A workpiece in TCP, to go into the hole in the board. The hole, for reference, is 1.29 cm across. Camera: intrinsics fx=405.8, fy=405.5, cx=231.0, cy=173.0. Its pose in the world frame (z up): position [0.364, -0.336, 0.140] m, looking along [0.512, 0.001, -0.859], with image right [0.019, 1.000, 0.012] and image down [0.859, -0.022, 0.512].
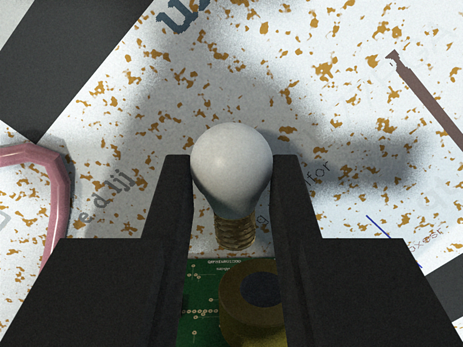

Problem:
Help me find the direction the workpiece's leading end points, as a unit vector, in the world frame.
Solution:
[1.00, 0.03, -0.03]
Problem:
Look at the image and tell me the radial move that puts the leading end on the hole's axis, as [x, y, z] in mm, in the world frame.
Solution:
[0.0, 7.2, 14.2]
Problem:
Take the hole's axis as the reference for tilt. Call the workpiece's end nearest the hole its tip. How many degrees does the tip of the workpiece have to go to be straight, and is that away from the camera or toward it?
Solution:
2°, toward the camera
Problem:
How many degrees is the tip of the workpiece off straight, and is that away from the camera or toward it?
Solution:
2°, away from the camera
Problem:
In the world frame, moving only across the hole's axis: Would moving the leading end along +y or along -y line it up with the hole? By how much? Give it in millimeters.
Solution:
7.2 mm +y
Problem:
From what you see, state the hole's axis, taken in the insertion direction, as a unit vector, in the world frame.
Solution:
[1.00, 0.00, 0.00]
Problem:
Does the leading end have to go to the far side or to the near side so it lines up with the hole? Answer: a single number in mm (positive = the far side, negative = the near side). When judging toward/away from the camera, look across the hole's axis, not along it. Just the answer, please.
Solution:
-13.8
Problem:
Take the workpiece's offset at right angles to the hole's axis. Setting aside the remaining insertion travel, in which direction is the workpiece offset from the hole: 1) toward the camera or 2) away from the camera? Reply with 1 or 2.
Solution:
2
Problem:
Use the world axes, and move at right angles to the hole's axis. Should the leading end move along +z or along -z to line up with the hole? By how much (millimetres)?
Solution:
14.2 mm +z
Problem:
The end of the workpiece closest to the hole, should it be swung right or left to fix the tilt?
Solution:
It should be swung left.
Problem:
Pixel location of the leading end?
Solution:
(235, 238)
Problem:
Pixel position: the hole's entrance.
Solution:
(263, 288)
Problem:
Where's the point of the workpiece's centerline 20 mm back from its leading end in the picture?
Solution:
(232, 181)
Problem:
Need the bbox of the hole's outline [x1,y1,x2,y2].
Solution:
[239, 271, 287, 307]
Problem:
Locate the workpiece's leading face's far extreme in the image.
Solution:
(236, 225)
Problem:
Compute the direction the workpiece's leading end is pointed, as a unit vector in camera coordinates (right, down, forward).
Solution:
[0.05, 0.84, 0.54]
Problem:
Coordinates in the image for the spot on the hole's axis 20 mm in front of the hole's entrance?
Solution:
(265, 230)
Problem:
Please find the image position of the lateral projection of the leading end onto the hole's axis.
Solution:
(263, 272)
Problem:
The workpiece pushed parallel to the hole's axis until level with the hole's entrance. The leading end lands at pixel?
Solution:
(236, 253)
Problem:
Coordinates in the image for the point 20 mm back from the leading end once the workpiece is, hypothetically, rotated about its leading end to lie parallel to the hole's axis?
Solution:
(234, 180)
